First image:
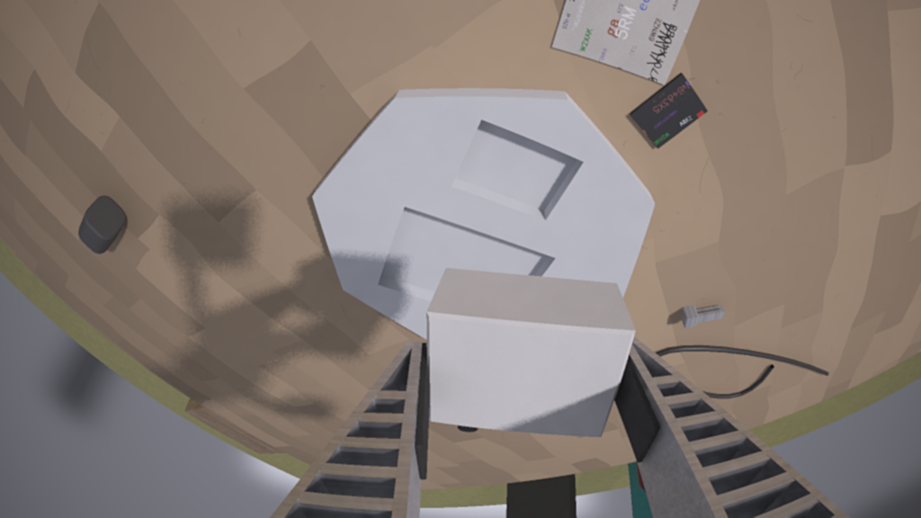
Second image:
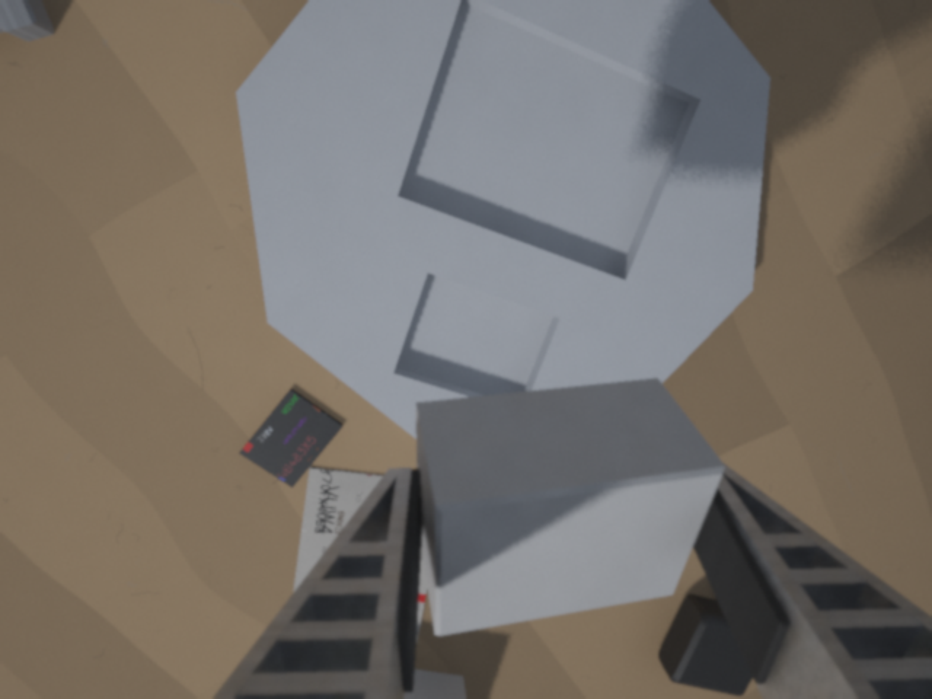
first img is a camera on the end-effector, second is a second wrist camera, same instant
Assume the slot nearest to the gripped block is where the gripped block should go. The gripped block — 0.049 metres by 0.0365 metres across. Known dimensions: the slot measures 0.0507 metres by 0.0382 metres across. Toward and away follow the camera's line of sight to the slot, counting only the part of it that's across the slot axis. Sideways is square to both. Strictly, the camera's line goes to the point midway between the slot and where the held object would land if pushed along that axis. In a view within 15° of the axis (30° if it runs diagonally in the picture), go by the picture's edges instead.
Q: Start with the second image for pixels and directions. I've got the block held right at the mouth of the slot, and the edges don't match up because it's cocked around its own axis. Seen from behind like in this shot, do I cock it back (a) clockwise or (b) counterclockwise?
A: a

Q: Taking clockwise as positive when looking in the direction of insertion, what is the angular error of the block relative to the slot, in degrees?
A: -21.2°

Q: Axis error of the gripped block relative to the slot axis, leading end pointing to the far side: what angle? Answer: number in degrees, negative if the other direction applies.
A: -20.2

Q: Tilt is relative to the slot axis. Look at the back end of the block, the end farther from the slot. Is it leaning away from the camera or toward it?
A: Away

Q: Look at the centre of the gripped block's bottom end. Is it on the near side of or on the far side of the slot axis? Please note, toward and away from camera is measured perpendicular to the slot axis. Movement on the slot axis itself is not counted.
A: Far side

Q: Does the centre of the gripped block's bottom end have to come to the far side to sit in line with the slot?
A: No

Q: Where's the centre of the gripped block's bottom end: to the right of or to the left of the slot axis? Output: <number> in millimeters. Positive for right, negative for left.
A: -1.2

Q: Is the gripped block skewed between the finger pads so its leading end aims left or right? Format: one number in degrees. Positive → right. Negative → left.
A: -10.0
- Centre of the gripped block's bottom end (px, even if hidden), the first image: (525, 328)
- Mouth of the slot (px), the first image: (516, 173)
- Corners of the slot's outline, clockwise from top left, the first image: (481, 119), (583, 161), (545, 220), (451, 186)
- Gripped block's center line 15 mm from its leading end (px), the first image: (524, 358)
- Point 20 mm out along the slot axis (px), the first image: (518, 198)
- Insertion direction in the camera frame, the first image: [0.08, -0.70, 0.71]
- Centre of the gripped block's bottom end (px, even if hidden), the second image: (530, 454)
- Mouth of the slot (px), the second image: (477, 345)
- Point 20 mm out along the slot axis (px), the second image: (485, 360)
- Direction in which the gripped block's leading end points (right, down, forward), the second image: [-0.20, -0.56, 0.80]
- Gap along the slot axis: 88.5 mm
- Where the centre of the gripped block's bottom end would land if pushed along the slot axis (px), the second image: (475, 350)
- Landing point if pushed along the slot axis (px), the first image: (518, 170)

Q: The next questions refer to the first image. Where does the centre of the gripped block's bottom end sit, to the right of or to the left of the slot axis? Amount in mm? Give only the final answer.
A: 0.8 mm right
